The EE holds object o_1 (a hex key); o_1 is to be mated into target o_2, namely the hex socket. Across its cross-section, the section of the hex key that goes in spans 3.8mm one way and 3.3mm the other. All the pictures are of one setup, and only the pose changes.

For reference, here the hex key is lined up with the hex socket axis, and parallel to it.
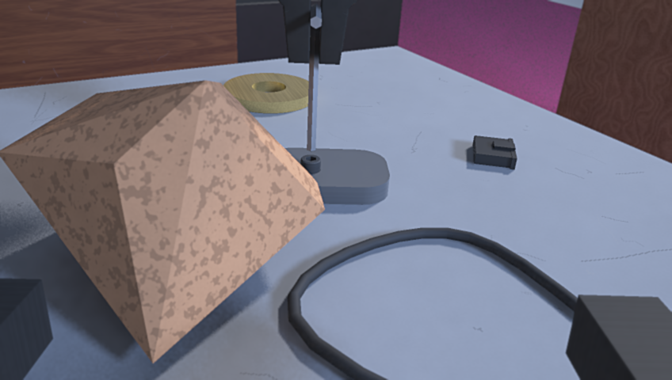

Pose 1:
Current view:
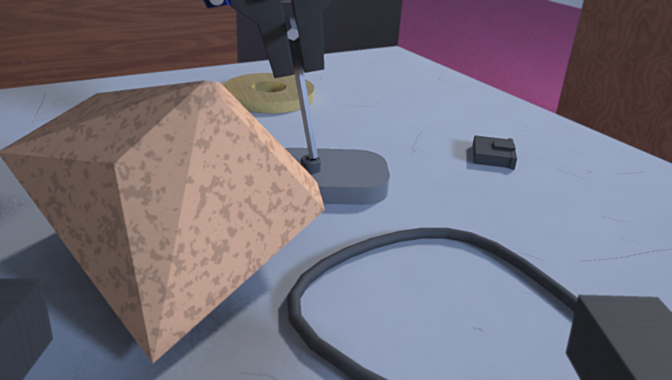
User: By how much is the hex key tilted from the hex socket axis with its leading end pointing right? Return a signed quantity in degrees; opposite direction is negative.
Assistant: 11
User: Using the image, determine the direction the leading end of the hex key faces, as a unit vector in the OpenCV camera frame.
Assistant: [0.14, 0.86, 0.49]
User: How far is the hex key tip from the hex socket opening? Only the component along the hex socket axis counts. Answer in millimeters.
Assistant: 0.4 mm

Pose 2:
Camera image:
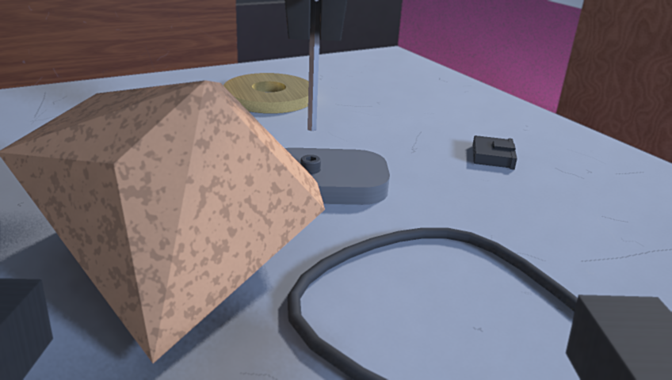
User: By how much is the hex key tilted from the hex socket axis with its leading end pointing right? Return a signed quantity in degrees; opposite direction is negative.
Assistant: 0
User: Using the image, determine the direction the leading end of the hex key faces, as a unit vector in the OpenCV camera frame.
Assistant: [-0.05, 0.88, 0.48]
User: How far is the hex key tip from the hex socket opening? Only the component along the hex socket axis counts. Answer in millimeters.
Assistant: 12.0 mm

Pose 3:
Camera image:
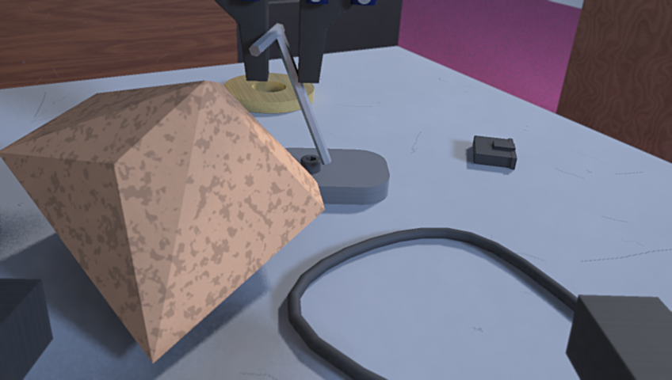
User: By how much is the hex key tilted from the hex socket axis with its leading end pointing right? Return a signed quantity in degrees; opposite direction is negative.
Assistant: 21
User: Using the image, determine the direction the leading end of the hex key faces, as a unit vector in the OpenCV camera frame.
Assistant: [0.31, 0.83, 0.47]
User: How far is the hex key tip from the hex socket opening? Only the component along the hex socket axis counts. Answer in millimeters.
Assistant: 1.2 mm

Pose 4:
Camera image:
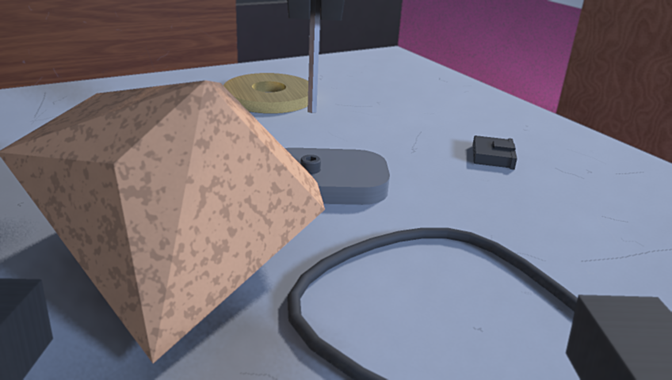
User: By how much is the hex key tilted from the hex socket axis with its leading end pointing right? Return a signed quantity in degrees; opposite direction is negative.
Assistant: 0
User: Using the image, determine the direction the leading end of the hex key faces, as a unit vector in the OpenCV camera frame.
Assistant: [-0.05, 0.88, 0.48]
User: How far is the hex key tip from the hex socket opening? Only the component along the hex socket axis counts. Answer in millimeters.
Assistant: 18.2 mm
